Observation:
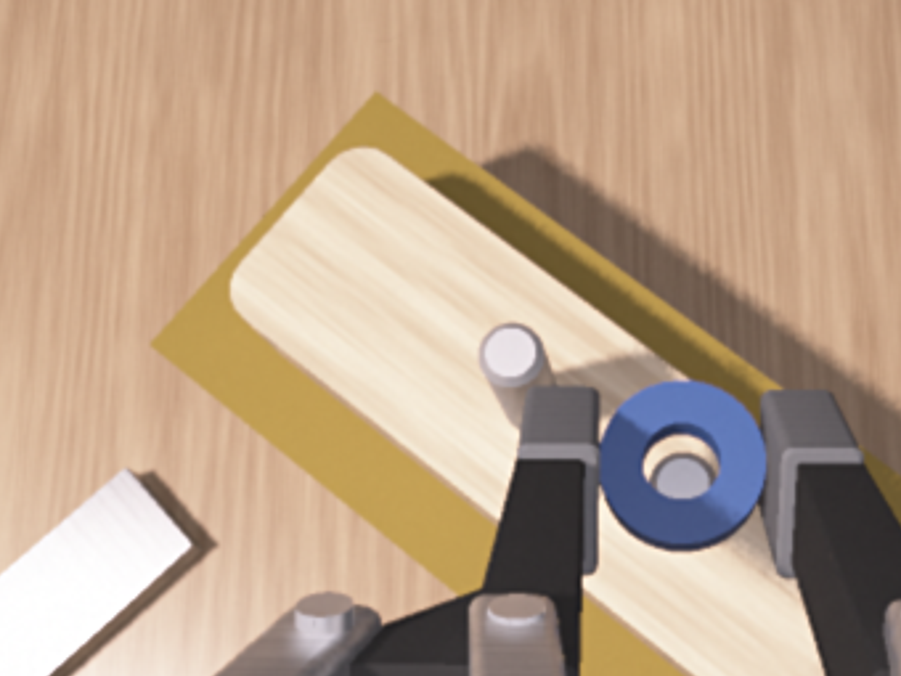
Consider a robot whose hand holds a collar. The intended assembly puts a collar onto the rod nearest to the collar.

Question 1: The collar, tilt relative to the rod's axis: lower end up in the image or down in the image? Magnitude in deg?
Down, 4 deg

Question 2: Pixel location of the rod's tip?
[683, 483]

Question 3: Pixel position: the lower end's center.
[681, 472]

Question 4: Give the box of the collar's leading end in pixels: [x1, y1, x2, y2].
[600, 394, 762, 553]

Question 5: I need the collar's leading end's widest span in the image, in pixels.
163 px

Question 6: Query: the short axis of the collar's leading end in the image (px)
157 px

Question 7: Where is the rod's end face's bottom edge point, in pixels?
[683, 509]

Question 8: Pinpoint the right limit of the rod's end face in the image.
[709, 483]

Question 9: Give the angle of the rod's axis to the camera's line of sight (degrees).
10 deg

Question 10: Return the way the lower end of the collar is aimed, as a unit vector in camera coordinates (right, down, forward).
[0.02, 0.35, 0.94]

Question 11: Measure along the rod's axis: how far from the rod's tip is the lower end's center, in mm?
Can't tell exactly when looking along the axis: roughly 0 to 12 mm. A side view would settle it.

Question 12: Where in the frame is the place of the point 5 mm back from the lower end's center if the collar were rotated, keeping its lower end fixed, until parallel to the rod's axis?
[681, 464]

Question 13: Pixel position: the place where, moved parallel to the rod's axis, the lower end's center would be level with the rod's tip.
[681, 483]
